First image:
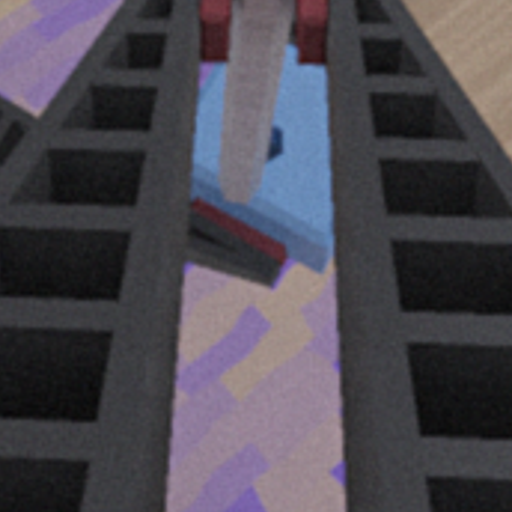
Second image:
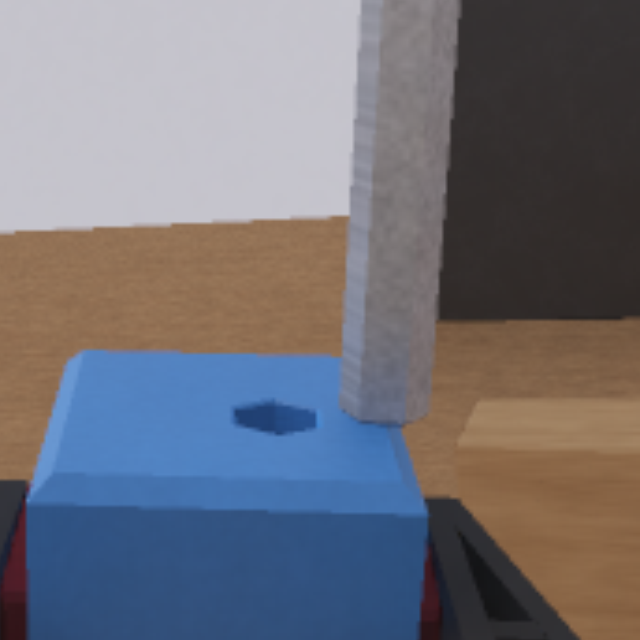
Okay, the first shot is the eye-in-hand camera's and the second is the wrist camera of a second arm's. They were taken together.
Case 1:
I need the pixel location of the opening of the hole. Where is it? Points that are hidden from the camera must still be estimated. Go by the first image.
(263, 142)
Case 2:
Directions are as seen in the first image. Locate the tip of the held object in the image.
(239, 184)
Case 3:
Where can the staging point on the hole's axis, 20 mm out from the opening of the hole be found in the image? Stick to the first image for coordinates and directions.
(264, 86)
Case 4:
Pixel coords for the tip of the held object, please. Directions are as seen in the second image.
(383, 415)
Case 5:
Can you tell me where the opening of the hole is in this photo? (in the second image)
(277, 416)
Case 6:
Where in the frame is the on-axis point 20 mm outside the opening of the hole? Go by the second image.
(292, 102)
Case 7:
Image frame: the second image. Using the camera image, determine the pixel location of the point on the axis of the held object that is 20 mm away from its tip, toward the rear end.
(403, 97)
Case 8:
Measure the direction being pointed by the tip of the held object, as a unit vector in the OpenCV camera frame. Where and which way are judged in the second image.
[-0.01, 0.95, 0.31]
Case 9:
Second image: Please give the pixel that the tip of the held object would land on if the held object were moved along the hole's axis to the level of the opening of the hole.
(383, 419)
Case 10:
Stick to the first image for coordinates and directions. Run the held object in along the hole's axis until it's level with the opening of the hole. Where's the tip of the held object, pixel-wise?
(239, 185)
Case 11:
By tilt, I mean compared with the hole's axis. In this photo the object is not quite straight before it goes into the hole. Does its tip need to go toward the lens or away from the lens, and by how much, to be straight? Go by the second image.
Away from the lens, 3°
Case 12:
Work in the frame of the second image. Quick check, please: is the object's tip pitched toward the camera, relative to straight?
Yes
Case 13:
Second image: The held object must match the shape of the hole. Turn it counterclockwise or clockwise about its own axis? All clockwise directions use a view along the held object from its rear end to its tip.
clockwise
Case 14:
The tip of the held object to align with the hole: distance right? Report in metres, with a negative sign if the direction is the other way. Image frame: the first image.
0.003
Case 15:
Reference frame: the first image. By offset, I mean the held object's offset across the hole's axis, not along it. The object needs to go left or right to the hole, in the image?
Right
